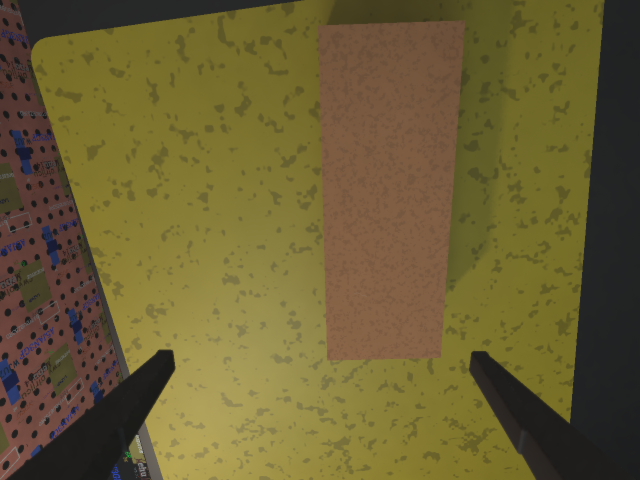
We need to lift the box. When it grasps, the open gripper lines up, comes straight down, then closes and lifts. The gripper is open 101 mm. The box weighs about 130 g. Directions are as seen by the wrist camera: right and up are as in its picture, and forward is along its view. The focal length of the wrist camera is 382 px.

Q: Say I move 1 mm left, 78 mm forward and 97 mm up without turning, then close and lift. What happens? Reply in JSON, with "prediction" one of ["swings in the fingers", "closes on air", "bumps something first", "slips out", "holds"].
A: {"prediction": "bumps something first"}
